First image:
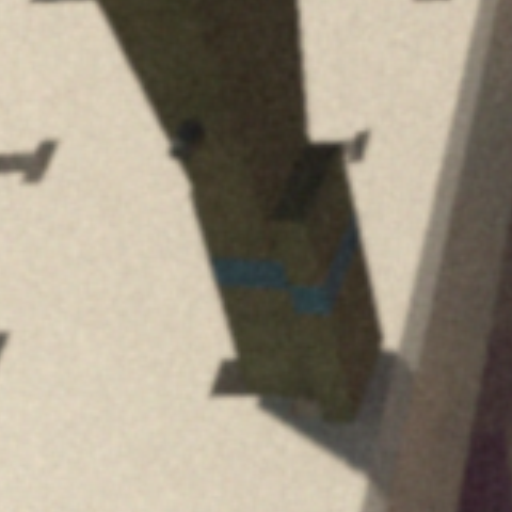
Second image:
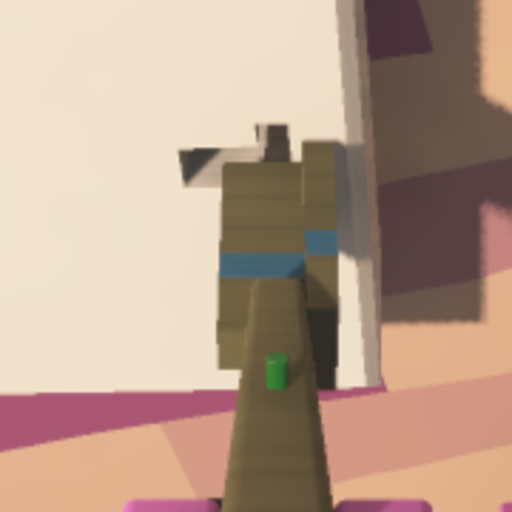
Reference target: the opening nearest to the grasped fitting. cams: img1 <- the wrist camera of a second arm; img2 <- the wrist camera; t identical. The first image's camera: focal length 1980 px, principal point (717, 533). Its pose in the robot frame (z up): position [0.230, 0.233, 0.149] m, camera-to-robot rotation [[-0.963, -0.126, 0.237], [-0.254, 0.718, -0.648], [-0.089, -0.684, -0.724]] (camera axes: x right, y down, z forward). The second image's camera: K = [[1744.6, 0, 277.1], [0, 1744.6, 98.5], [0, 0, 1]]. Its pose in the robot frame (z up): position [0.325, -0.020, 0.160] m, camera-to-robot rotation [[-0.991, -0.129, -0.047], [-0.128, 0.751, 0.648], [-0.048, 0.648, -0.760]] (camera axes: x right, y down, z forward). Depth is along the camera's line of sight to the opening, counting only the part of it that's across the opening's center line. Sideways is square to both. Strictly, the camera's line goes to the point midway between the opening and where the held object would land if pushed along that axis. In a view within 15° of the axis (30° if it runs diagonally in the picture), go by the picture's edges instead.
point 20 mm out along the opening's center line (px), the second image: (222, 305)
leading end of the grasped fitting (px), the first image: (312, 381)
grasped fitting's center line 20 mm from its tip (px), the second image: (277, 317)
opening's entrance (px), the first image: (273, 375)
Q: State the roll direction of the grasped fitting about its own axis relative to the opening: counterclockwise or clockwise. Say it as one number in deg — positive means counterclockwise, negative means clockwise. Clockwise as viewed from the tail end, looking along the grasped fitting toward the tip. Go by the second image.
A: -5
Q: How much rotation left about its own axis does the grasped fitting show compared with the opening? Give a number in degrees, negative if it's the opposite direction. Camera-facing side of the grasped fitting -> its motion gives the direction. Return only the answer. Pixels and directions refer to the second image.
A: -5
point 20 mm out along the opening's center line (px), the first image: (218, 212)
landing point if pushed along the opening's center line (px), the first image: (313, 384)
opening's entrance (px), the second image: (236, 167)
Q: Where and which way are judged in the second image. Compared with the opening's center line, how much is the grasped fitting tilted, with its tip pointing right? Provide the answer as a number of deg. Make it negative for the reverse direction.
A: -3
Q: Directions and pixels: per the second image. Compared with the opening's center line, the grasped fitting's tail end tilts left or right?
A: right
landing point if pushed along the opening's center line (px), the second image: (277, 176)
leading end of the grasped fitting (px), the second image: (277, 179)
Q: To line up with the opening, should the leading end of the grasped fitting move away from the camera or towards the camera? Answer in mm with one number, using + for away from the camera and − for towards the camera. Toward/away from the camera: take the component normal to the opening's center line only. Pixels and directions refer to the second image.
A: -0.8
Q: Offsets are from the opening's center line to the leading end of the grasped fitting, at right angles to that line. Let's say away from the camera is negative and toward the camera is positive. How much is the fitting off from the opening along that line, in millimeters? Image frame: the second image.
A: -0.8 mm
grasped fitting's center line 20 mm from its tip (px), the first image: (271, 216)
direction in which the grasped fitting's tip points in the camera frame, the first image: [0.04, 0.69, 0.73]
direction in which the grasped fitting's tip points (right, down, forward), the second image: [0.00, -0.65, 0.76]
